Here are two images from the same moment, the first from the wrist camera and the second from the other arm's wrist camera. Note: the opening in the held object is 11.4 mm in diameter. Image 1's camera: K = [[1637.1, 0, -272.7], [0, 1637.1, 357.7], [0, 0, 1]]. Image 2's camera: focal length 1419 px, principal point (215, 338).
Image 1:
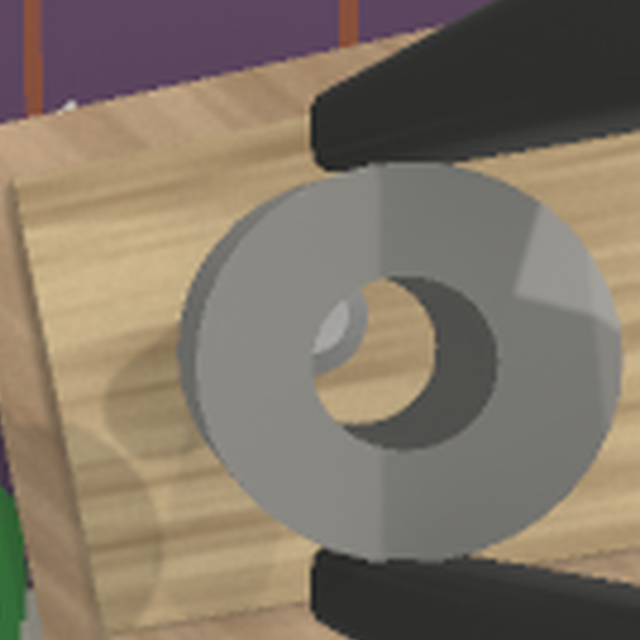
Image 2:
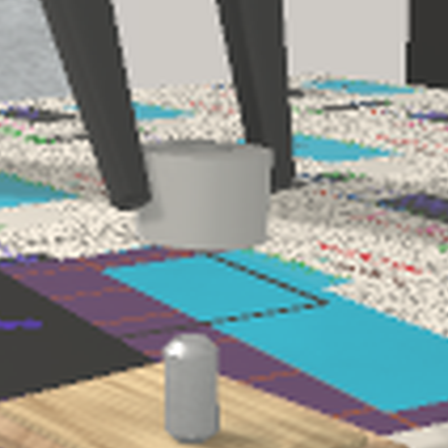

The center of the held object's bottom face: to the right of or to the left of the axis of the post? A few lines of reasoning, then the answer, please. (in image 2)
Leading end at (201, 237), post at (190, 339)
Gap along the axis ≈ 20.4 mm
Pushed straight on, it lands at (203, 336)
Its miss has a component of 12.7 px to the right
Scale that way ≈ 4.96 px/mm
Offset = 12.7 / 4.96 = 2.6 mm
Answer: Right

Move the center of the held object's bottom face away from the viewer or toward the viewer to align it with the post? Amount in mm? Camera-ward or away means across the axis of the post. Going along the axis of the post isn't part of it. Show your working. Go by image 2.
Leading end at (201, 237), post at (190, 339)
Gap along the axis ≈ 20.4 mm
Pushed straight on, it lands at (203, 336)
Its miss has a component of 2.7 px away from the viewer
Scale that way ≈ 1.43 px/mm
Offset = 2.7 / 1.43 = 1.9 mm
Answer: 1.9 mm toward

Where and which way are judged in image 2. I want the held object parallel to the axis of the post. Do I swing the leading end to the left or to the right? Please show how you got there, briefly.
Leading end at (201, 237)
10 mm back along its center line: (203, 187)
If it were straight, that would be at (200, 187)
The difference has a component of 2.9 px to the right
At about 5.1 px/mm, that's 2.9 / 5.1 = 0.6 mm
Its tail end leans asin(0.6 / 10) = 3° that way, so its leading end points to the left
Answer: Right
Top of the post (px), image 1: (306, 315)
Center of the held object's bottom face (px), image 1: (355, 349)
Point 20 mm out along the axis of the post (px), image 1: (347, 307)
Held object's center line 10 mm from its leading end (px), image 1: (381, 356)
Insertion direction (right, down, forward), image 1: [0.19, 0.00, 0.98]
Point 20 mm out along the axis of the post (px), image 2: (188, 241)
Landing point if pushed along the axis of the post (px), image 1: (313, 350)

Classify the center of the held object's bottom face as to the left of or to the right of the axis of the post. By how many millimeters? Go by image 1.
0.6 mm right
